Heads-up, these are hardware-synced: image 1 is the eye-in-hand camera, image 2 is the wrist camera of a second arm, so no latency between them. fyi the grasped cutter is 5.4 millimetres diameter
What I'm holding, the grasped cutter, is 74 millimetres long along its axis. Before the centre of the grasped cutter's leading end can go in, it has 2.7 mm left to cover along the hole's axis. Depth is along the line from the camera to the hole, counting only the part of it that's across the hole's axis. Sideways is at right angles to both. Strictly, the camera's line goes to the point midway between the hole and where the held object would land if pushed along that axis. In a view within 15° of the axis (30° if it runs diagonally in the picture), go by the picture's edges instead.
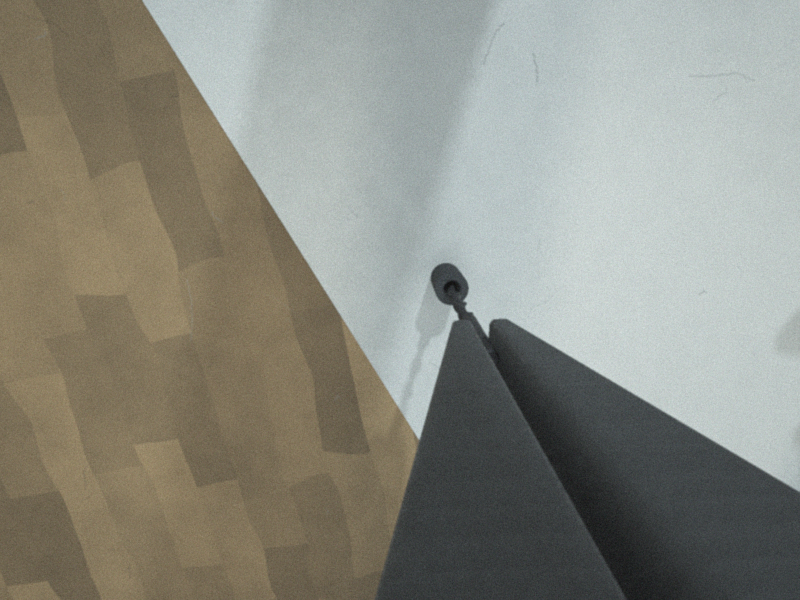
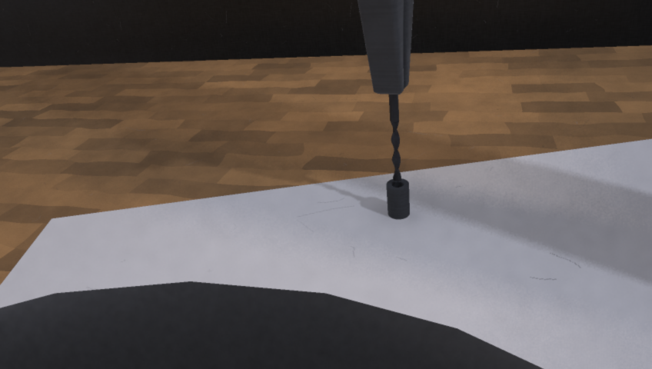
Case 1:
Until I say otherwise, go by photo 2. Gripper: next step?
It's lined up and straight, so push it straight in.

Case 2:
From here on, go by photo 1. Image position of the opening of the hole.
(451, 289)

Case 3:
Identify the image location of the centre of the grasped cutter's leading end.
(452, 291)

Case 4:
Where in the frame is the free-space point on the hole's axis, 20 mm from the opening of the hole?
(458, 301)

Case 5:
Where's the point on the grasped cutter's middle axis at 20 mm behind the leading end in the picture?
(459, 304)

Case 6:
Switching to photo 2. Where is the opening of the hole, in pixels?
(397, 184)

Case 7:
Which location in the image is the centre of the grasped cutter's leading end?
(397, 180)

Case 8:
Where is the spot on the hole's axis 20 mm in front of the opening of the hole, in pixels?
(396, 156)

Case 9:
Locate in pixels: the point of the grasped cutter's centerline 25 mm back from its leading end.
(395, 145)

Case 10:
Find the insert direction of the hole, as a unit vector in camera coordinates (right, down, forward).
[0.11, 0.86, 0.50]

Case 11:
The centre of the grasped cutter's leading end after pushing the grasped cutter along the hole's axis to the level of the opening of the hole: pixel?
(397, 183)

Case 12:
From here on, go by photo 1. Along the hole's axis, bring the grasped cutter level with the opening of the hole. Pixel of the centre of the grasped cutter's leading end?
(451, 289)

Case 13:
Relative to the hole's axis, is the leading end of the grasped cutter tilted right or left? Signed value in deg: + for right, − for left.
0

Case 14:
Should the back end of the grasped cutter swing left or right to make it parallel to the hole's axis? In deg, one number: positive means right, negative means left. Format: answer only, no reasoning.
0
